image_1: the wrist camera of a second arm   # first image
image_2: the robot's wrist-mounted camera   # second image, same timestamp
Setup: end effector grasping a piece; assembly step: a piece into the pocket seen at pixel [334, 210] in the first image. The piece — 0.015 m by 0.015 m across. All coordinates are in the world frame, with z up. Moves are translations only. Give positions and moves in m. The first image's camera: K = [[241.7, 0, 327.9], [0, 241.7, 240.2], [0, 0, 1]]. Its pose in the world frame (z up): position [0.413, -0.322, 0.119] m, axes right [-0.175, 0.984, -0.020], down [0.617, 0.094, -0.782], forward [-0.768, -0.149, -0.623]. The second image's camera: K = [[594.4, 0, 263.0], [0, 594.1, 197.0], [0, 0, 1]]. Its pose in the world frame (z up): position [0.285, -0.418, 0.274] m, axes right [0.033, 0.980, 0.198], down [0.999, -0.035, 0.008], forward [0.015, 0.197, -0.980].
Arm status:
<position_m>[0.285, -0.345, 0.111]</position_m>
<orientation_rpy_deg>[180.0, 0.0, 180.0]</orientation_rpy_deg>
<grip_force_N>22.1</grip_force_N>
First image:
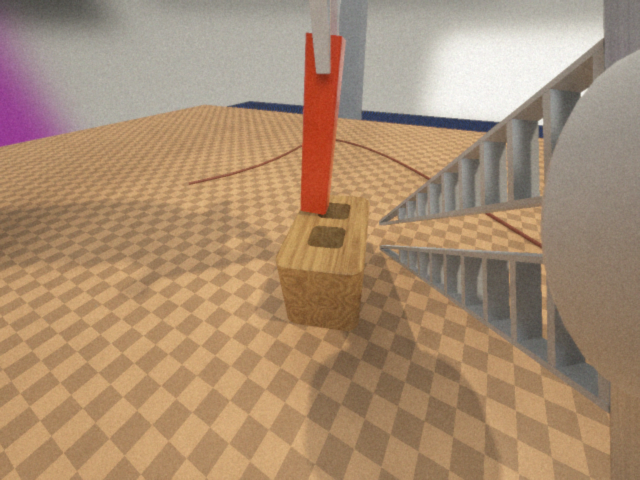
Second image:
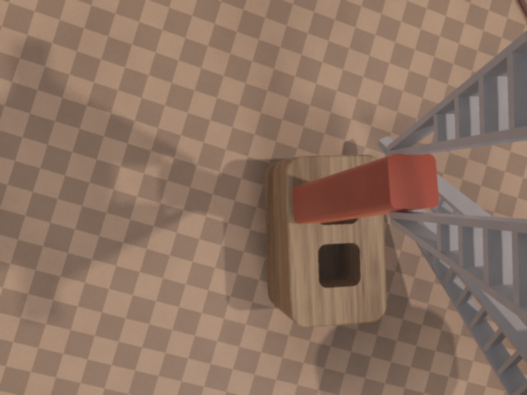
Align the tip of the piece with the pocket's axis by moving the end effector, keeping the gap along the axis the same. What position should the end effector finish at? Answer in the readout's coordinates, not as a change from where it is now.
[0.285, -0.333, 0.111]
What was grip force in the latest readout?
22.1 N
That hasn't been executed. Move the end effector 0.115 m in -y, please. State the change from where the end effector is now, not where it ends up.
[0.000, -0.115, 0.000]
